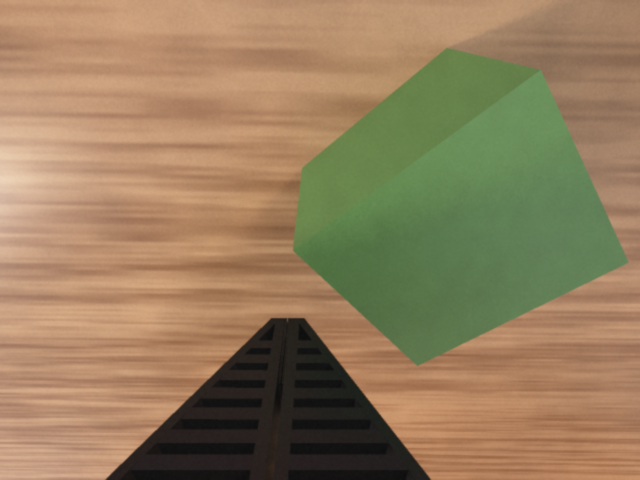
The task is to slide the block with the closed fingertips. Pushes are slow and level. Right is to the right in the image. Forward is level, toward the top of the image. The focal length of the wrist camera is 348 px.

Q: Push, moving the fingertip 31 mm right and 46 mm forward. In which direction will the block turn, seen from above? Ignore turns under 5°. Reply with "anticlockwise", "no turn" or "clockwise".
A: clockwise
